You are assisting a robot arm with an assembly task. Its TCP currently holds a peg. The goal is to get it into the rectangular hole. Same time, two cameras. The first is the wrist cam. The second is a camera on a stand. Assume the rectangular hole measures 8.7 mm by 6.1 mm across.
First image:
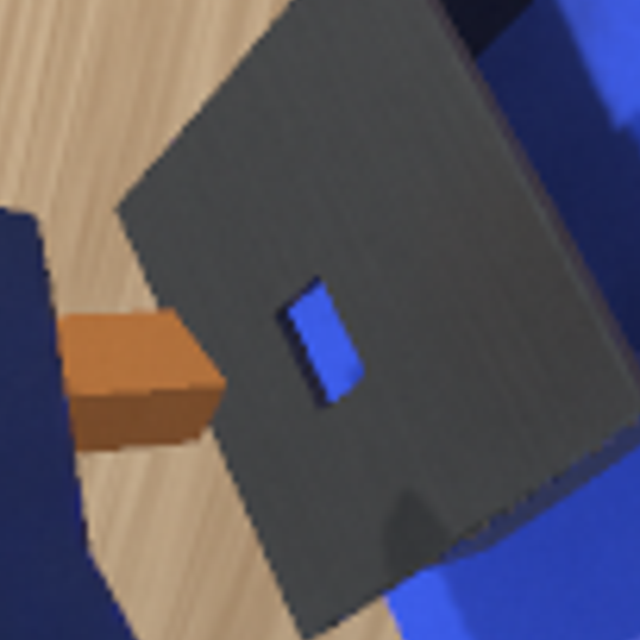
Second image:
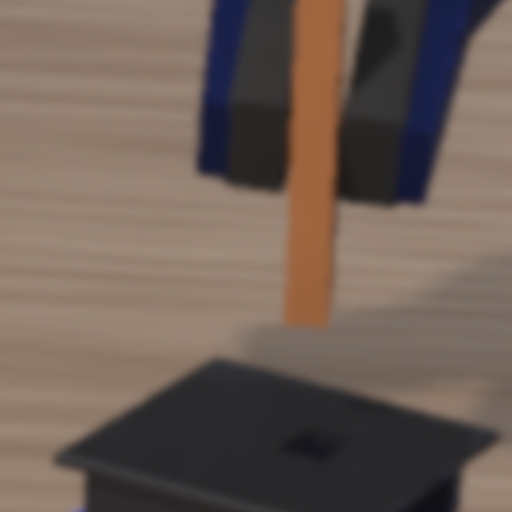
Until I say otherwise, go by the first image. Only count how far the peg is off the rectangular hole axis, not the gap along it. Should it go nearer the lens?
No
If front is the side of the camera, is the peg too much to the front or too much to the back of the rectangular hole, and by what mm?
Too much to the front, 3.9 mm.
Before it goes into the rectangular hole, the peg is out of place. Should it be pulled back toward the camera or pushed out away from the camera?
Pushed out
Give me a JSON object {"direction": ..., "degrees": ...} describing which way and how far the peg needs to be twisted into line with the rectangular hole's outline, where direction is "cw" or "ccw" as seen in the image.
{"direction": "cw", "degrees": 22}
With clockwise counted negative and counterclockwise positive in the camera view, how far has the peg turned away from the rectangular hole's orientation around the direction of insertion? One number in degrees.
+22°
